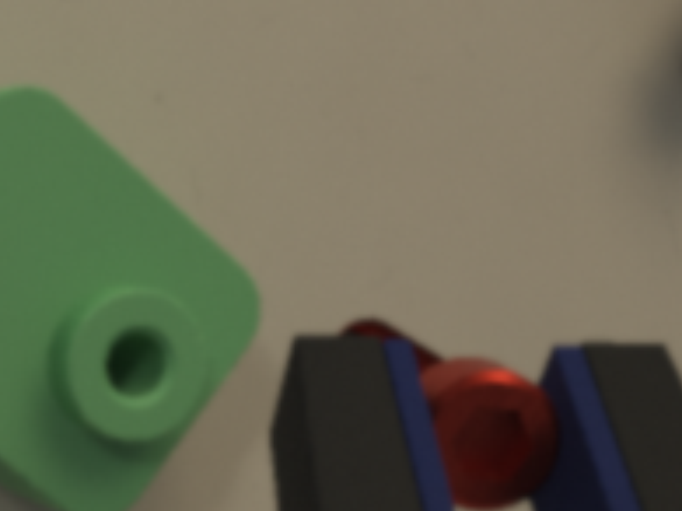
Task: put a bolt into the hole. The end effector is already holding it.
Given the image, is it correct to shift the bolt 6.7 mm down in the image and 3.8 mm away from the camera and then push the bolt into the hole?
Not yet. Tilt the bolt's back end 9° up in the image and 17° away from the camera, pivoting on its tip. Then make that move, and push it straight in.
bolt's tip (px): [365, 352]
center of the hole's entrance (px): [139, 366]
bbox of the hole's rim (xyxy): [108, 333, 169, 399]
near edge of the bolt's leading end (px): [331, 344]
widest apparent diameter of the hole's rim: 67 px
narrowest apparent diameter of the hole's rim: 60 px
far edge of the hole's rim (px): [168, 371]
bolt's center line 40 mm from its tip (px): [486, 439]
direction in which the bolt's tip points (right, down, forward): [-0.01, -0.18, 0.98]
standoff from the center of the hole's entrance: 60.8 mm
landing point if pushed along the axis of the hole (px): [124, 315]
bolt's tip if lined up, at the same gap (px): [383, 418]
